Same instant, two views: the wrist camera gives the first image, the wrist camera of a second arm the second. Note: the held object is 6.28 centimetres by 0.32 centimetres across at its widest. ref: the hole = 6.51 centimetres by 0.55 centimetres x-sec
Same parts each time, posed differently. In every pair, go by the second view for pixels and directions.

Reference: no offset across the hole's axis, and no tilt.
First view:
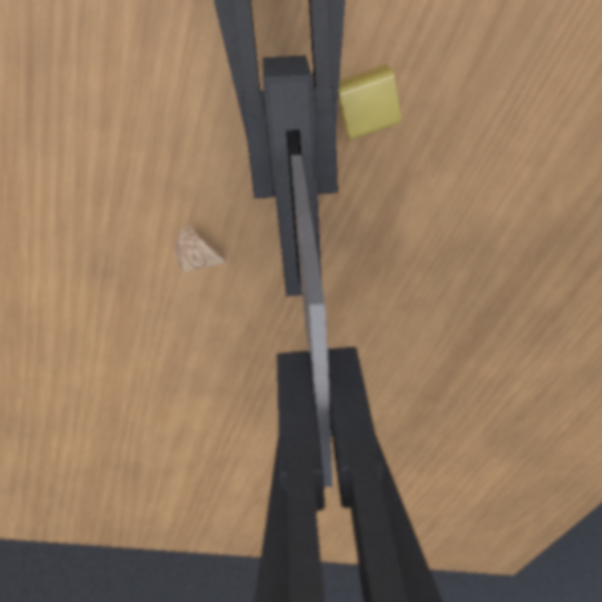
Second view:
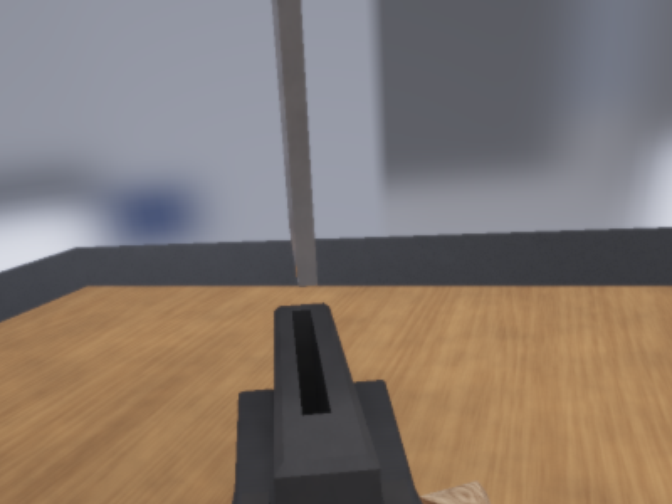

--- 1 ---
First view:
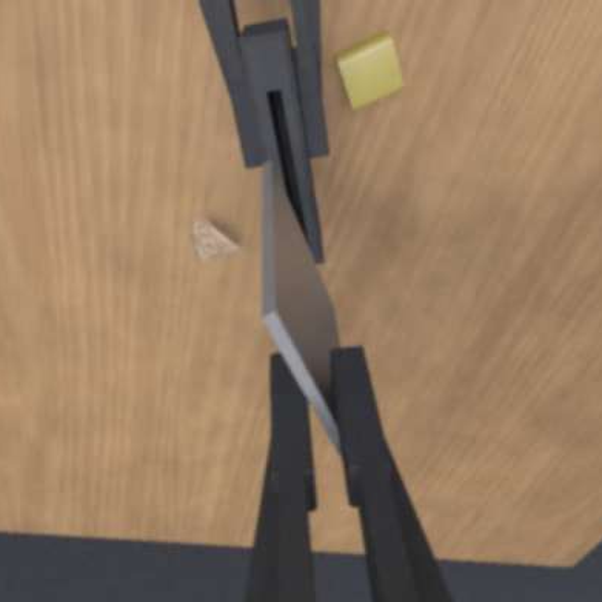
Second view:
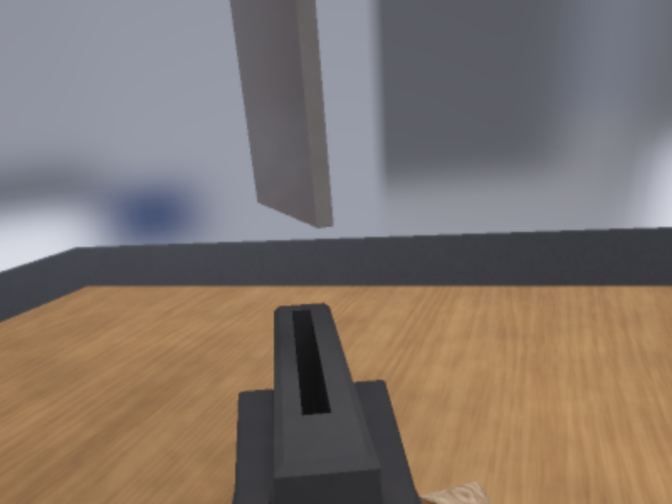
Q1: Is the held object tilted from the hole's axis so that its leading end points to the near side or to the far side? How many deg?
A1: Near side, 1°
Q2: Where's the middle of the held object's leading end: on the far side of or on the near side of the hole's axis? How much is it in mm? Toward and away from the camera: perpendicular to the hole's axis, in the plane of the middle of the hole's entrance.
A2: Far side, 12.2 mm
